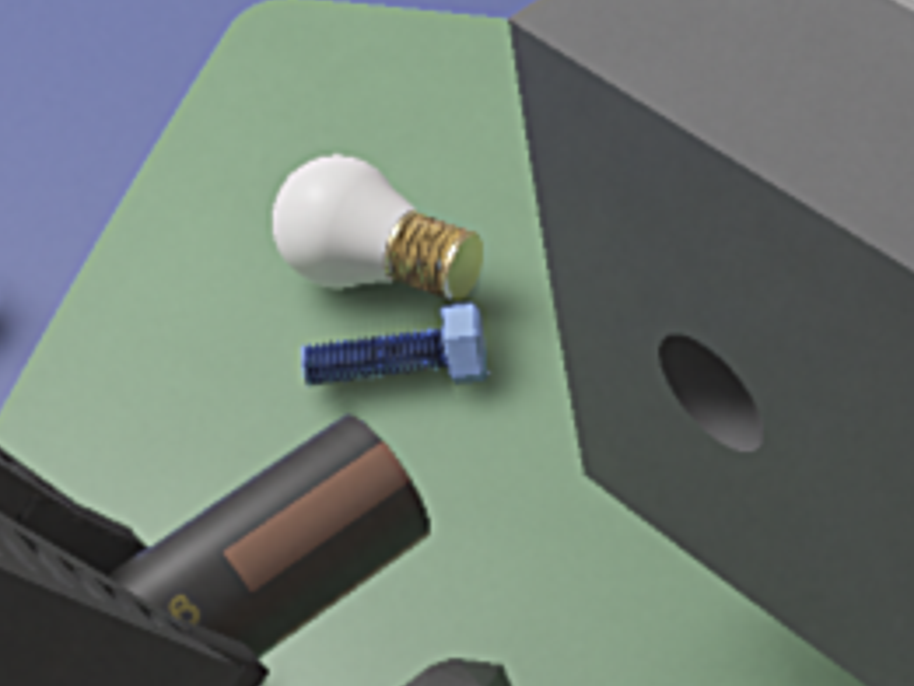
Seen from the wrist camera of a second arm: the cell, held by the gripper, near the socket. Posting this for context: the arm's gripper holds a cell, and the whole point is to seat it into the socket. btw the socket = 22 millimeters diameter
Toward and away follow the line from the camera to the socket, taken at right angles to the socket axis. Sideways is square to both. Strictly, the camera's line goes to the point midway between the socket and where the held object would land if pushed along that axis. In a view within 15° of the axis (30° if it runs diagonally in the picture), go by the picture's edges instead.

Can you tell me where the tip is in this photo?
[387, 475]

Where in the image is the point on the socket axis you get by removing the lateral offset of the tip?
[480, 588]

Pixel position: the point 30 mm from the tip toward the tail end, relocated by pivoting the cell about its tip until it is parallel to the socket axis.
[225, 605]

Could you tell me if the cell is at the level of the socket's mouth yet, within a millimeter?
no

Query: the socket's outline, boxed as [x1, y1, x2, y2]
[658, 333, 763, 451]

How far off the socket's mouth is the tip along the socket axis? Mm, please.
47.4 mm

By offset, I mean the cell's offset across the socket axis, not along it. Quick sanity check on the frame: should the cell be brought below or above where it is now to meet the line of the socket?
Below

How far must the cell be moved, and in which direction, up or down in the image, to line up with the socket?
20.5 mm down

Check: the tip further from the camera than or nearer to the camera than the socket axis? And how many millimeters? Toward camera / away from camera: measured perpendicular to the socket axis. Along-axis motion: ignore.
further, 0.7 mm

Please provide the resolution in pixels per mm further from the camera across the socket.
2.8

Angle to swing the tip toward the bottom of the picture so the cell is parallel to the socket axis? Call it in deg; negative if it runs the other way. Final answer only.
-3.5

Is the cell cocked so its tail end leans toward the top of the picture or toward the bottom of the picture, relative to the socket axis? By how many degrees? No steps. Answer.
up, 3.5°

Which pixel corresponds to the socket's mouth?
[710, 393]

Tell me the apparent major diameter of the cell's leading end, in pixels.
149 px

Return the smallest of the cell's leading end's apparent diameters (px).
40 px

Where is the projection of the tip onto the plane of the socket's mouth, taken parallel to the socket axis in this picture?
[623, 289]
